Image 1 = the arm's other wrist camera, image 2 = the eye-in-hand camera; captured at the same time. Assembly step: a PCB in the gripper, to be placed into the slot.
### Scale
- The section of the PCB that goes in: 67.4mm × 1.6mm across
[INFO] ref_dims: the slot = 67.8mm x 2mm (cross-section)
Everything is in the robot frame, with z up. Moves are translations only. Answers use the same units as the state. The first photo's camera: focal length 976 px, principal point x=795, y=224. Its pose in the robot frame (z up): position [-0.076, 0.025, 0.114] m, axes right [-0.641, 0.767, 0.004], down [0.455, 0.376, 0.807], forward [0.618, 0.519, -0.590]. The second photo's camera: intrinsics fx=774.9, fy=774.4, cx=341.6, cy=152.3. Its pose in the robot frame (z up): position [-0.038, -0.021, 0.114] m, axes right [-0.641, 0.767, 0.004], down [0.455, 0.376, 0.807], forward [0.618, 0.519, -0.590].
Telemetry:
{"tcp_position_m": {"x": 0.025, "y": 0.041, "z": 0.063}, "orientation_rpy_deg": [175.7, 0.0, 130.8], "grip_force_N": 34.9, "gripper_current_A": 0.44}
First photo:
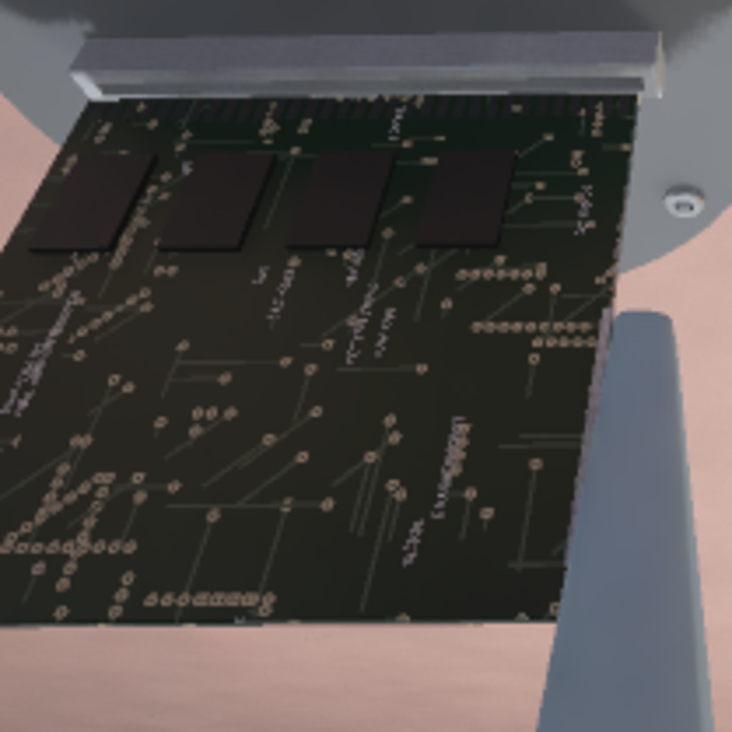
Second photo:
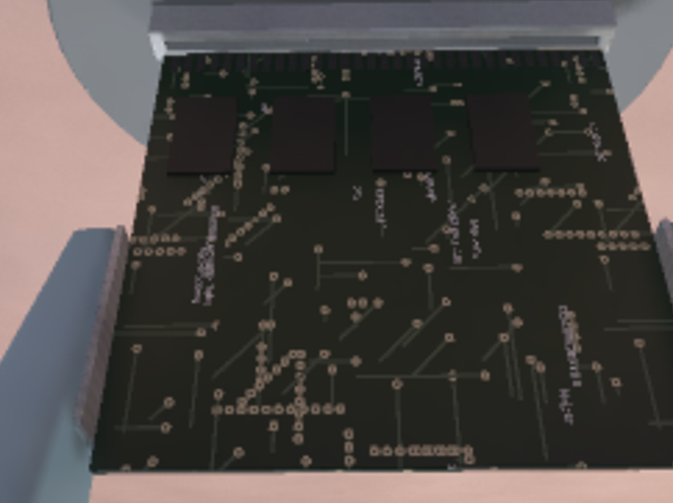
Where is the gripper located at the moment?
{"x": 0.025, "y": 0.041, "z": 0.063}
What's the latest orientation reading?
[175.7, 0.0, 130.8]
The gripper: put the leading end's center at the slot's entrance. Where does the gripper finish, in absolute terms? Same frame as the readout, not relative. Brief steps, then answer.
Now at {"x": 0.025, "y": 0.041, "z": 0.063}
Move by {"x": 0.000, "y": 0.000, "z": -0.002}
x: 0.025 + 0.000 = 0.025
y: 0.041 + 0.000 = 0.041
z: 0.063 - 0.002 = 0.061
=> {"x": 0.025, "y": 0.041, "z": 0.061}
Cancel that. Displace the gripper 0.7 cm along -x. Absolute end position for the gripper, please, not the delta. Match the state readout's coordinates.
{"x": 0.018, "y": 0.041, "z": 0.063}
